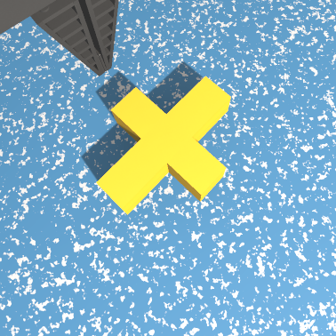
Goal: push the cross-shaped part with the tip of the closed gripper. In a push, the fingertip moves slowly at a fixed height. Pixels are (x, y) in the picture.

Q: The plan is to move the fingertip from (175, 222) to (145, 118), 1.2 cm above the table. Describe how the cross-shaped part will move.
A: It slides, and turns clockwise by about 30° (seen from above).
